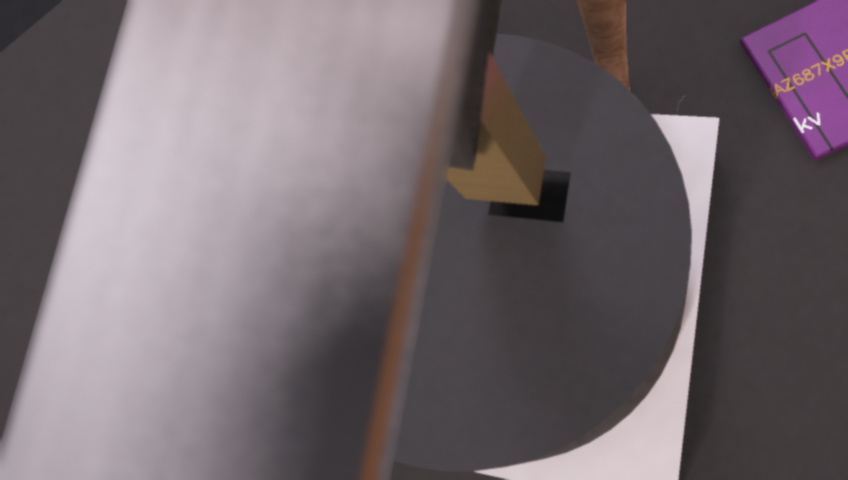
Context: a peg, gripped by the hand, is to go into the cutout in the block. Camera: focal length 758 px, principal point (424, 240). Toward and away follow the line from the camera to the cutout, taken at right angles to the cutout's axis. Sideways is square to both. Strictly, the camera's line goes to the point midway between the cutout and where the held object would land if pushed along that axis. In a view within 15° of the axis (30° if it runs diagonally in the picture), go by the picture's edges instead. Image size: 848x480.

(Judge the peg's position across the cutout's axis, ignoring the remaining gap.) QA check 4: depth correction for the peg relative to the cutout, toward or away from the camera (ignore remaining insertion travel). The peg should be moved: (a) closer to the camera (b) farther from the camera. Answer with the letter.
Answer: a
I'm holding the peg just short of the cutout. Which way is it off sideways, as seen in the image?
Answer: Left.
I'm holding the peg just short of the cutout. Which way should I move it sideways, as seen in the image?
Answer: Right.
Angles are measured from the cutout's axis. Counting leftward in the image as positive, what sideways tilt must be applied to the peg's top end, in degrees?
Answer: -2°
